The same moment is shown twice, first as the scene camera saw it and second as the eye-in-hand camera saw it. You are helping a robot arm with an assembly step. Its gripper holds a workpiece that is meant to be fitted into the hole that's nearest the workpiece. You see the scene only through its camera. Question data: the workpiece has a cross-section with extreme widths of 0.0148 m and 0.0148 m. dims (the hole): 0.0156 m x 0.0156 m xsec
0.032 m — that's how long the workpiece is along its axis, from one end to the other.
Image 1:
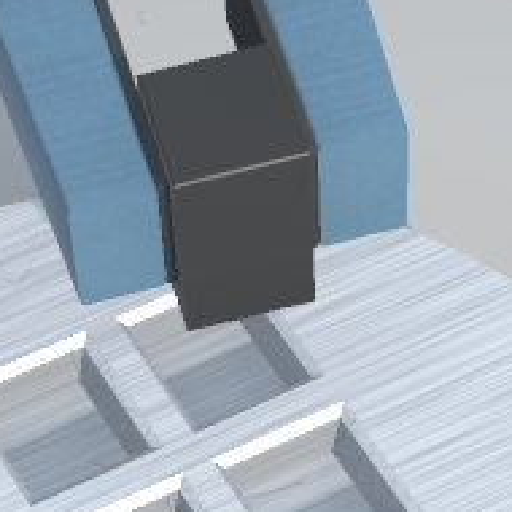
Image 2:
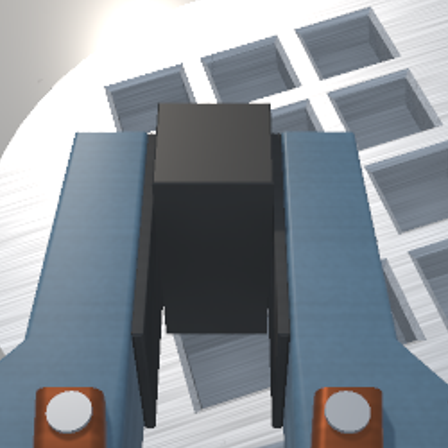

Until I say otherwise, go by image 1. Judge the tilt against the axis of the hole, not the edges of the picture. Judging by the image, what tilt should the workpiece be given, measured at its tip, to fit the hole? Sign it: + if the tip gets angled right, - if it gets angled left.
-7°

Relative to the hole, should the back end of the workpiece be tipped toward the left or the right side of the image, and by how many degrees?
Toward the right side, 7 degrees

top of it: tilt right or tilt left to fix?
right

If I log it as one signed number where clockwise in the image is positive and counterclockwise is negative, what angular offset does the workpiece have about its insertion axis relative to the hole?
15°

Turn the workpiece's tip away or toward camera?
toward

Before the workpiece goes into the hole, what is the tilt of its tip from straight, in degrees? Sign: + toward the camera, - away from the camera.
-6°
